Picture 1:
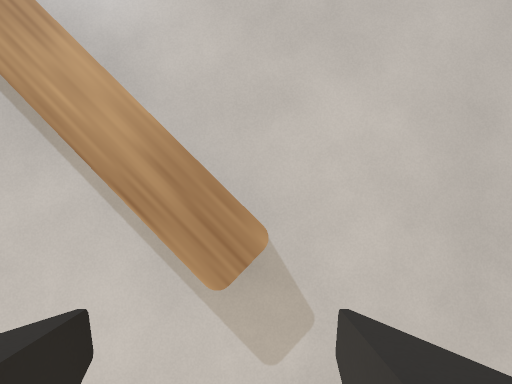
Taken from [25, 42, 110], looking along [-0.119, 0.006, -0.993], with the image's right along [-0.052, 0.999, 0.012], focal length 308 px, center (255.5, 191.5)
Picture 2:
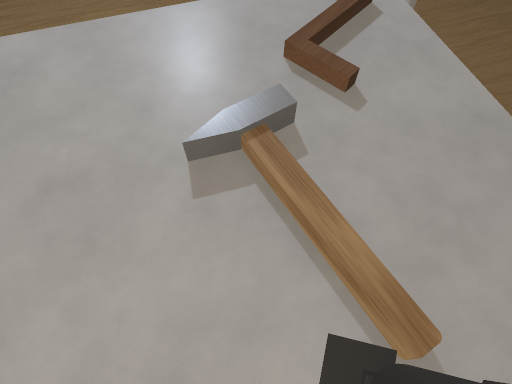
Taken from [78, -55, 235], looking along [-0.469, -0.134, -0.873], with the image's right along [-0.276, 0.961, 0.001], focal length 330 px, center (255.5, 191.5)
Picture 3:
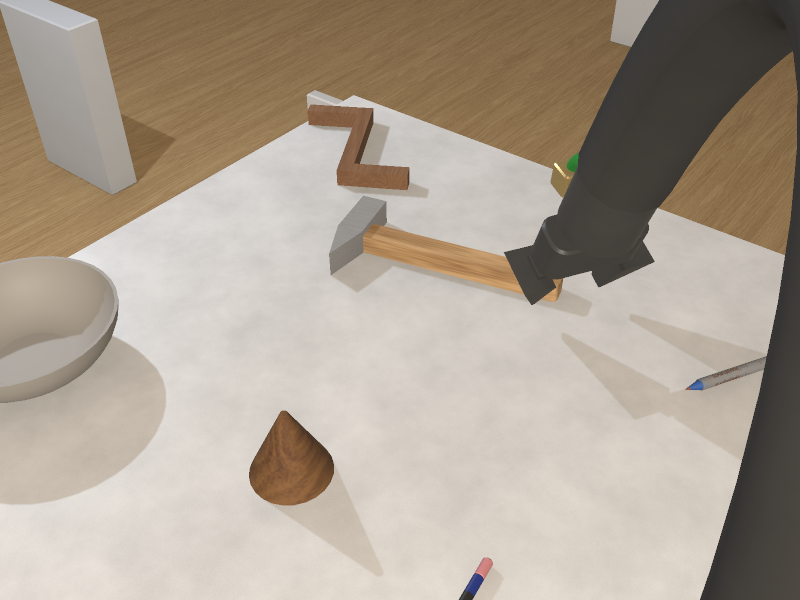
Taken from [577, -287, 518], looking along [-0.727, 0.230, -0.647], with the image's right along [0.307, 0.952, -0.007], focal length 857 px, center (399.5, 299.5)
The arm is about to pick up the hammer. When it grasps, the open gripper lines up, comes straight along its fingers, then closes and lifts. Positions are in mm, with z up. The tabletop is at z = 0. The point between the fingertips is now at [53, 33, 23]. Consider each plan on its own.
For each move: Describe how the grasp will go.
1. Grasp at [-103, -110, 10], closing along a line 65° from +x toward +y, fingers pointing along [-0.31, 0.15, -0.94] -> A finger hits the hammer on the way in.
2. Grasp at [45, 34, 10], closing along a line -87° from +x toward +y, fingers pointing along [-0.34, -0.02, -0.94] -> It slips out as the fingers close.
